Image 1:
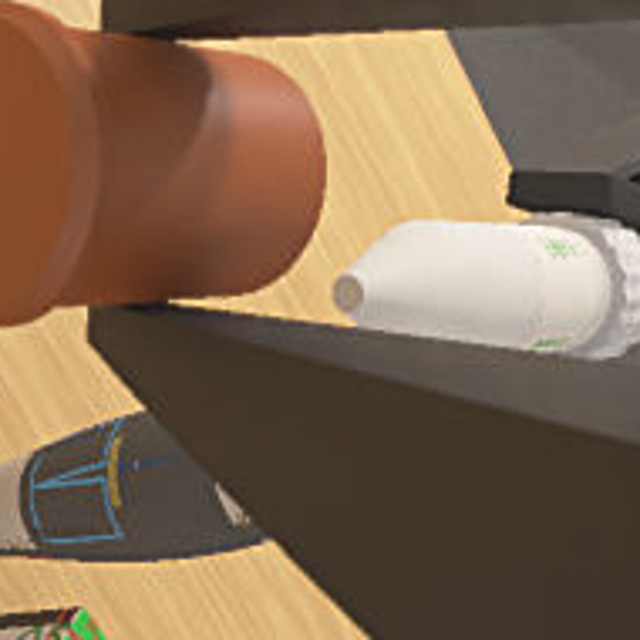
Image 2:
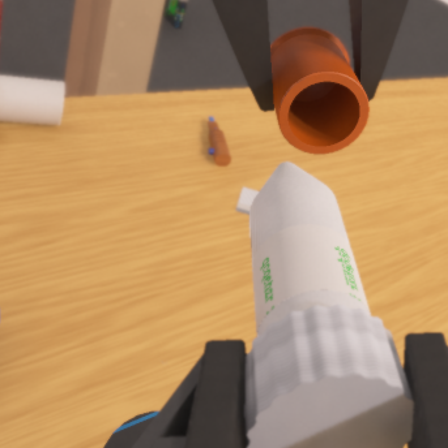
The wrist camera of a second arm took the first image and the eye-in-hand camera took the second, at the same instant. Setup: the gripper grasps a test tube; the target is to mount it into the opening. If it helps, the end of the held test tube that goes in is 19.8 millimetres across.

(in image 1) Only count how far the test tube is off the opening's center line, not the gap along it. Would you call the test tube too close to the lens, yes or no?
No
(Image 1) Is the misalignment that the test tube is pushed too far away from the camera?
Yes
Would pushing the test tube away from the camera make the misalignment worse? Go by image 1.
Yes
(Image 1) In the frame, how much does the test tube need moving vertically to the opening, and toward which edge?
14.3 mm, toward the top edge
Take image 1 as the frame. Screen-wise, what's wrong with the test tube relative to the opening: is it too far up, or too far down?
It's too far down on the screen.
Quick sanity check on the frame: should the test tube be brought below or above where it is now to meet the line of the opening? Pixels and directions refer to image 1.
Above
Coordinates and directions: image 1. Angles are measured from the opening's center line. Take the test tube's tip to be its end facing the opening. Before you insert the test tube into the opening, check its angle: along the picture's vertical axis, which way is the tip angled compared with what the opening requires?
Up
